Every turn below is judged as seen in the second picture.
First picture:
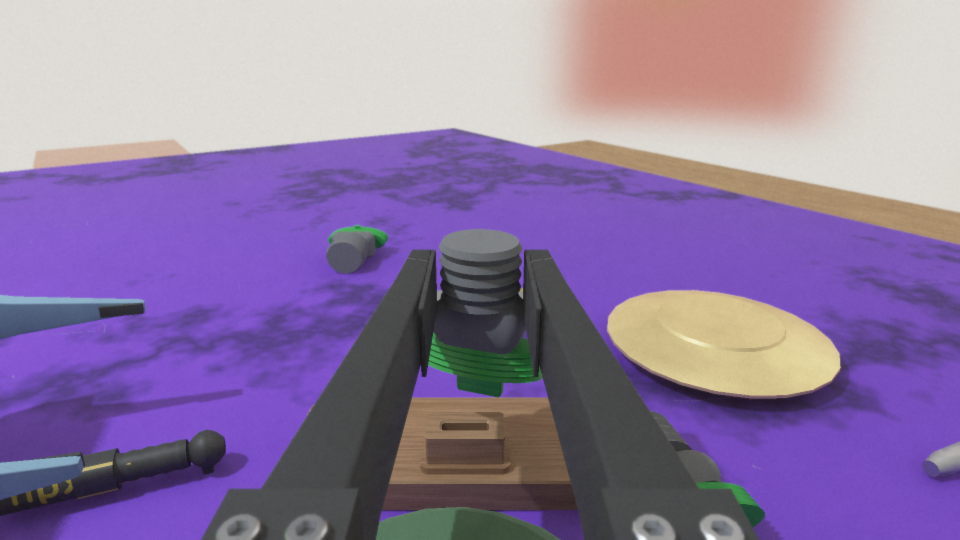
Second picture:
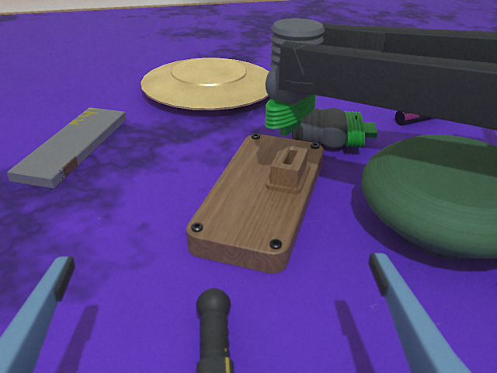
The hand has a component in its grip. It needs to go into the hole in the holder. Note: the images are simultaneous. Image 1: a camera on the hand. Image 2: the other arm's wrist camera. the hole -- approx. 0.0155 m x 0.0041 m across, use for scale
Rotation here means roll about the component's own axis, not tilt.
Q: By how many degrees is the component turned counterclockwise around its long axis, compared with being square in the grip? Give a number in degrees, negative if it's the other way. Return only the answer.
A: -18
